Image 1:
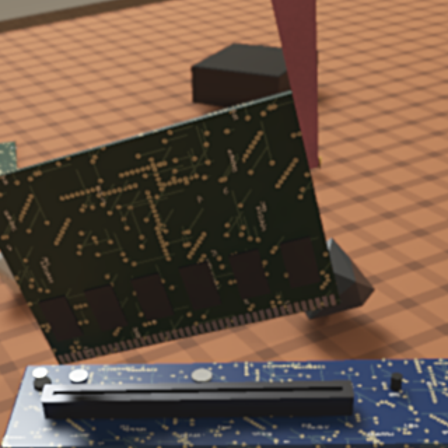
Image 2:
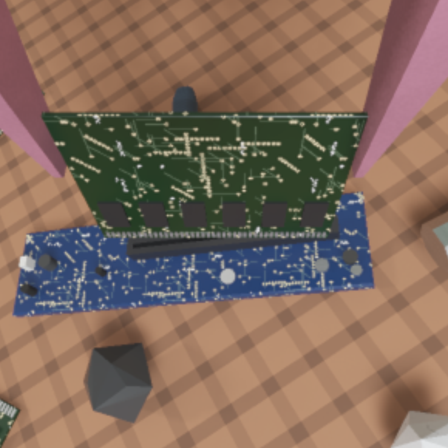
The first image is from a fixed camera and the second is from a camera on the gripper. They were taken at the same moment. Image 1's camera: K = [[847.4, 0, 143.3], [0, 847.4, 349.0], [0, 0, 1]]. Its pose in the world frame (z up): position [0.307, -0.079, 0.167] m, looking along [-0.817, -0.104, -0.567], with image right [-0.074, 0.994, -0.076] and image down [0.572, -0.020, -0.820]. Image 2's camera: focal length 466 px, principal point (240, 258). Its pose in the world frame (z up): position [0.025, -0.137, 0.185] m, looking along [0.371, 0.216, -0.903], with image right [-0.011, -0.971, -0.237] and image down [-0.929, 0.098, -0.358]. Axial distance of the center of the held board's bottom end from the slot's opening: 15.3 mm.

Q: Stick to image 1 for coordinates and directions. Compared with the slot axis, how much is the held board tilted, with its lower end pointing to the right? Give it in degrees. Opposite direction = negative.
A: 14

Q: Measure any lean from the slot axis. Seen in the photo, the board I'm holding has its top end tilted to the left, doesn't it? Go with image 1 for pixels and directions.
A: Yes

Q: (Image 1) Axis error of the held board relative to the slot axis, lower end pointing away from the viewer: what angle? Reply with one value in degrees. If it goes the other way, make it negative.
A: 5

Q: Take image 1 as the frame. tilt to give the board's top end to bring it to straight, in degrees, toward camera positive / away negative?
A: -5°

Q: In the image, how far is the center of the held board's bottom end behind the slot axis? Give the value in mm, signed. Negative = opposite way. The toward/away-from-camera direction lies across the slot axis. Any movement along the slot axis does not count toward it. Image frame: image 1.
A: 7
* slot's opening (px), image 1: (195, 390)
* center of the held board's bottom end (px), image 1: (194, 334)
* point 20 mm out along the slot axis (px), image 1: (192, 334)
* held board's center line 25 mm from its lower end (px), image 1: (169, 267)
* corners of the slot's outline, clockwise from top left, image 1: (57, 390), (337, 386), (338, 390), (56, 395)
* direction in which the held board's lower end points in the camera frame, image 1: [0.32, 0.74, 0.60]
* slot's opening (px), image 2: (227, 235)
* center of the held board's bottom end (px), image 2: (216, 236)
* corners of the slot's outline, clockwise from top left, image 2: (135, 243), (327, 221), (327, 226), (135, 248)
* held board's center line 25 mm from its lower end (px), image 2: (212, 199)
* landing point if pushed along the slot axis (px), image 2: (226, 250)
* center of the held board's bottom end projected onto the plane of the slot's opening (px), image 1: (196, 376)

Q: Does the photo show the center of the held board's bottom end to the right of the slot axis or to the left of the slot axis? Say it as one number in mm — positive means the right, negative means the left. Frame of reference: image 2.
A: 0

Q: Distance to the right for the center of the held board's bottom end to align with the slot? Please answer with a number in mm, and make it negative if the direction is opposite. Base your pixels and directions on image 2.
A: 0
